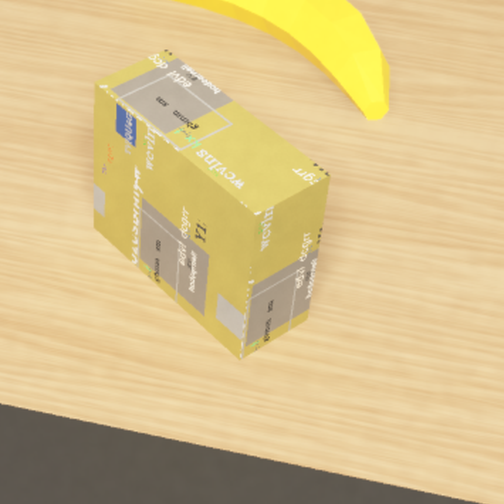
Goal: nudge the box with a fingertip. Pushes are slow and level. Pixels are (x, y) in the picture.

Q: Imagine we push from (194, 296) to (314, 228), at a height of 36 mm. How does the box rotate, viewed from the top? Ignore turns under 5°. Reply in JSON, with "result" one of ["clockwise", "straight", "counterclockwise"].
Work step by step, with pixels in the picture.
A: In the picture, it goes mostly right.
The center of mass is at (202, 203). Projected to the push's height, it's at (203, 191).
The push's line passes below the center of mass.
Pushing right, below the center of mass, turns it counterclockwise.
Answer: {"result": "counterclockwise"}
